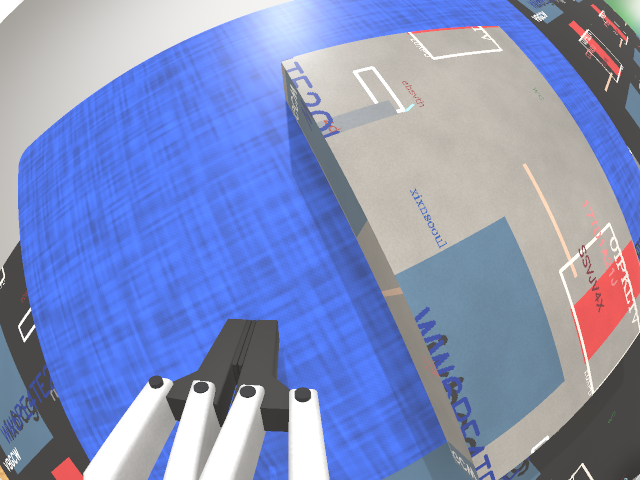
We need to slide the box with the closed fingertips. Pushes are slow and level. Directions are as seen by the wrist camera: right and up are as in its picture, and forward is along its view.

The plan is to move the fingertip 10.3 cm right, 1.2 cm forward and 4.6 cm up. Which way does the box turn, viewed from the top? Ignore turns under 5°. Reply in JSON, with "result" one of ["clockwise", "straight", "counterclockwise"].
{"result": "straight"}
